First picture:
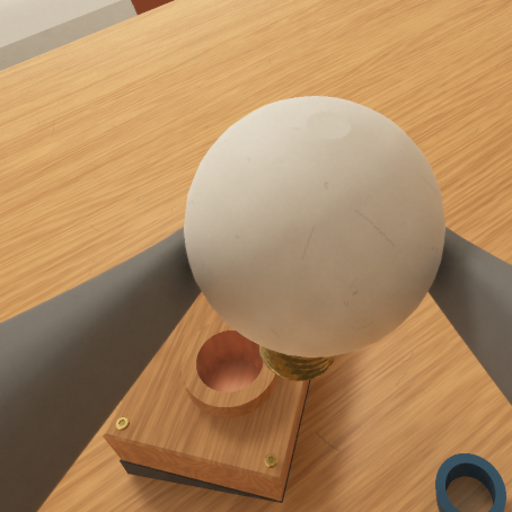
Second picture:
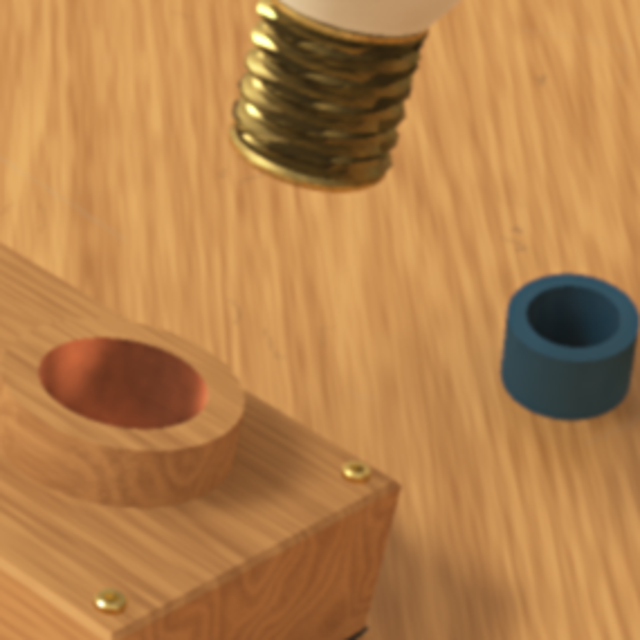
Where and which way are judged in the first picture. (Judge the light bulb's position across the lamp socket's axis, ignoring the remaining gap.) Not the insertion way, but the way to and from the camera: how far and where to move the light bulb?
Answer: 14 mm farther from the camera
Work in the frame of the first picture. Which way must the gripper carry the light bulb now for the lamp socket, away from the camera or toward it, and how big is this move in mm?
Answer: Away from the camera, 14 mm.
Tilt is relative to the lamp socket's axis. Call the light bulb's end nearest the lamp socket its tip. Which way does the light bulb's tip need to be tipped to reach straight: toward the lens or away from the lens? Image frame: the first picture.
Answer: Toward the lens, by 2°.
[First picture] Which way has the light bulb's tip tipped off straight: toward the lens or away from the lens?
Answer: Away from the lens, by 2°.
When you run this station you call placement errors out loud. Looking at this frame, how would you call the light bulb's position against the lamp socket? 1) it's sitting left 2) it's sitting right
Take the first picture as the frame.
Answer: 2
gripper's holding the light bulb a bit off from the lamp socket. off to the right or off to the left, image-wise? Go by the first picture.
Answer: to the right
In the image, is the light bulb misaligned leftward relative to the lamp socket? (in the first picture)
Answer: No
